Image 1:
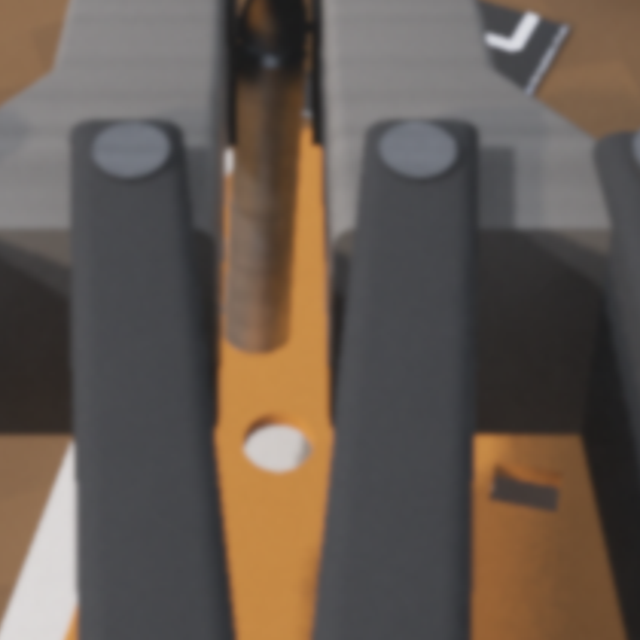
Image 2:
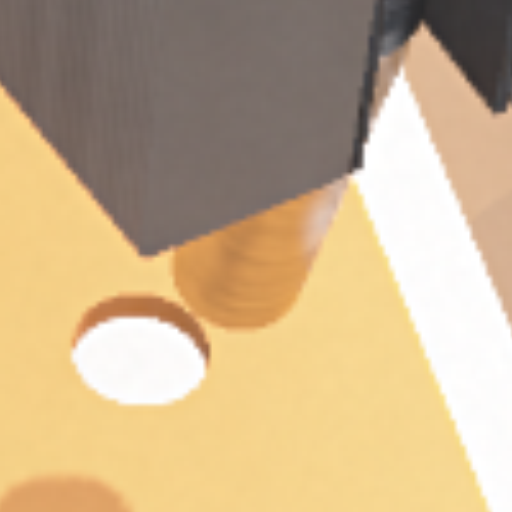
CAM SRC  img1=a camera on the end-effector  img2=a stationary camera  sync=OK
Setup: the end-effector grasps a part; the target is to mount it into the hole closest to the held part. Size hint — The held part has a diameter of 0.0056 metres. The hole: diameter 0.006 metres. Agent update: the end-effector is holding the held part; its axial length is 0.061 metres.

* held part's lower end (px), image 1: (256, 339)
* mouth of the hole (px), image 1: (278, 441)
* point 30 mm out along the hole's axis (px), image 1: (279, 183)
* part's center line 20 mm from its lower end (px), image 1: (267, 128)
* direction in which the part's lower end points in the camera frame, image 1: [-0.05, 0.93, 0.36]
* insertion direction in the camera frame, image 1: [0.00, 0.82, 0.57]
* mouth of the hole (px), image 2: (140, 349)
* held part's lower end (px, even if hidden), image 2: (235, 274)
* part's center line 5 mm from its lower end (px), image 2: (255, 227)
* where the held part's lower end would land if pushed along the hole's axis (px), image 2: (217, 392)
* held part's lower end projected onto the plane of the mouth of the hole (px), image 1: (257, 407)
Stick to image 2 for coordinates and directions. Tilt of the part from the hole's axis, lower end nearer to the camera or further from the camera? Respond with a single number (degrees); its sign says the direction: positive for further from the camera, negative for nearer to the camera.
12
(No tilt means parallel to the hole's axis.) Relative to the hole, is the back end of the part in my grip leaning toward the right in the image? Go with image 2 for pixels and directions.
Yes
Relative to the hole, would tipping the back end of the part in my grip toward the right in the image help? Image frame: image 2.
No
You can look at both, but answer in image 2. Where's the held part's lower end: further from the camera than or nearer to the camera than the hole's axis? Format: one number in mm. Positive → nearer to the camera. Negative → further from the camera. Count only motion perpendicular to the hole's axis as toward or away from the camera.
1.7
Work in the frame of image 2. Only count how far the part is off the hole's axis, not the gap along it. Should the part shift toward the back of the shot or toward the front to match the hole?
Toward the back
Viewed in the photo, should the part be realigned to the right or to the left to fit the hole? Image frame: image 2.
Left
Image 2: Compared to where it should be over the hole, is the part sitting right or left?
right
